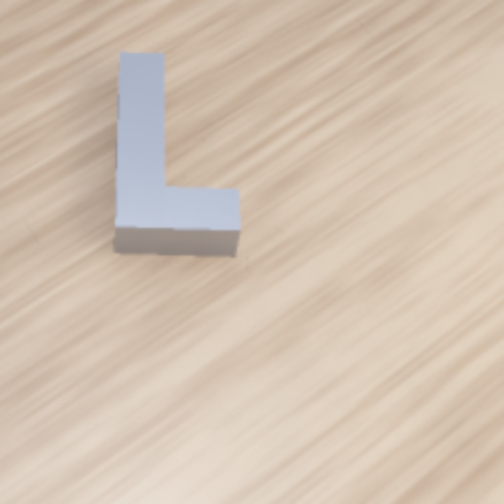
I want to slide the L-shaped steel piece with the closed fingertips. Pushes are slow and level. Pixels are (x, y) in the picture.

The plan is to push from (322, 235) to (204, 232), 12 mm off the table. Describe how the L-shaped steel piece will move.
It slides, and turns clockwise by about 15° (seen from above).

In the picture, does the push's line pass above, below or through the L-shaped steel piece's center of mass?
Below it

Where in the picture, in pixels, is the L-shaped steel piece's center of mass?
(154, 167)

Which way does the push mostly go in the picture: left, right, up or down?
left
